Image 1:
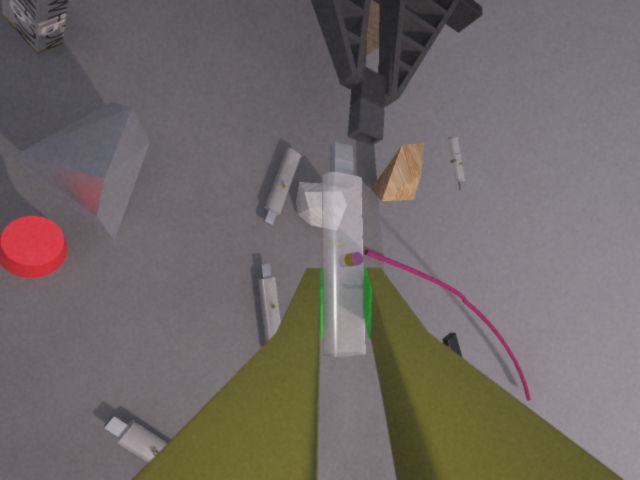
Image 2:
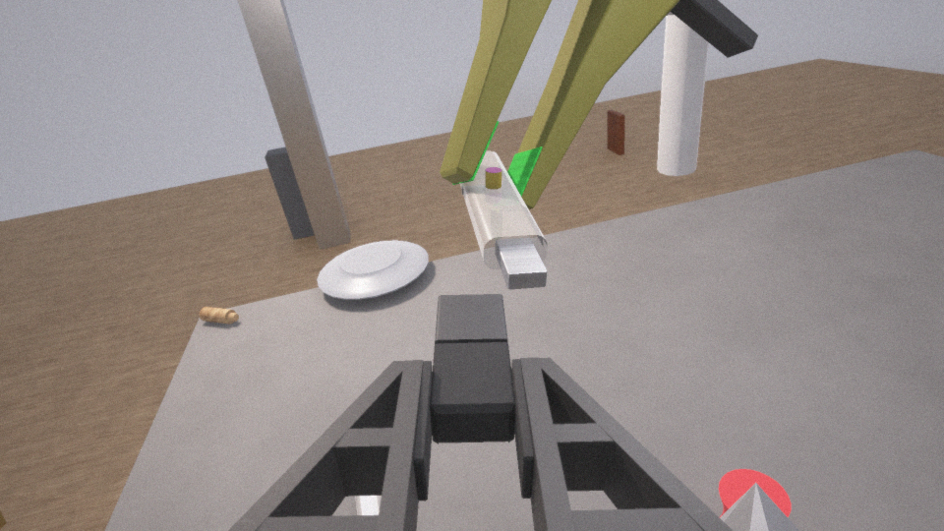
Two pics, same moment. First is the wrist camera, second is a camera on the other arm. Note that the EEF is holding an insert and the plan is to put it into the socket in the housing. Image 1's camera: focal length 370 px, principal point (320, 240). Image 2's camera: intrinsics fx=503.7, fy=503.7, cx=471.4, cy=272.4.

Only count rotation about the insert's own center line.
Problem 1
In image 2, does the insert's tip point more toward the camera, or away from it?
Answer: toward
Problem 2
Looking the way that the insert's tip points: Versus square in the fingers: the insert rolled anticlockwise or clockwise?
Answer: clockwise
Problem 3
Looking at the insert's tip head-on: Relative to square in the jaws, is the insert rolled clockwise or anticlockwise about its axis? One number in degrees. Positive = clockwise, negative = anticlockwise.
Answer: -31
